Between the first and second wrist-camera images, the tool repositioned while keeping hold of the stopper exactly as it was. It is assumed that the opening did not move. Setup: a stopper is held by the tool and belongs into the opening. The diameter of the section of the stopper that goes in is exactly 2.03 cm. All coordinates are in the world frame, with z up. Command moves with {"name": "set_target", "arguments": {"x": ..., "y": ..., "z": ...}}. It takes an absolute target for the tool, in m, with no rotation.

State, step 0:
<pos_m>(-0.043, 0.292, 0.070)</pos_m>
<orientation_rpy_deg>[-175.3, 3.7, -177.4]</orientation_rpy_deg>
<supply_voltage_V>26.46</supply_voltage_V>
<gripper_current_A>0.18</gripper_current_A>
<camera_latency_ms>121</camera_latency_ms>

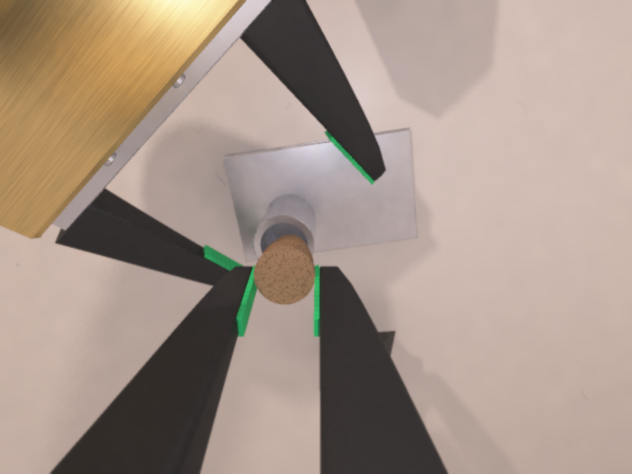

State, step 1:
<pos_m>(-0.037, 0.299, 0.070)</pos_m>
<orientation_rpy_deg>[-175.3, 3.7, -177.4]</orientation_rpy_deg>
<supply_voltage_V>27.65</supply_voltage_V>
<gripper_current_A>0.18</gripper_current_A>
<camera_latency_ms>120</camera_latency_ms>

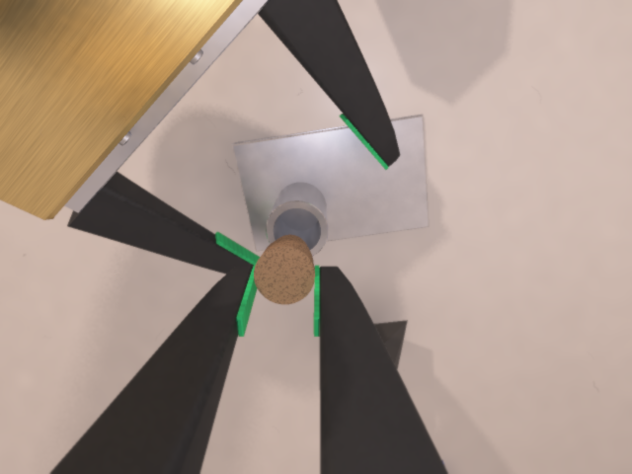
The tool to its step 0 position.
{"name": "set_target", "arguments": {"x": -0.043, "y": 0.292, "z": 0.070}}
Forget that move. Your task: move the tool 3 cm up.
{"name": "set_target", "arguments": {"x": -0.037, "y": 0.299, "z": 0.100}}
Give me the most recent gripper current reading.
0.18 A
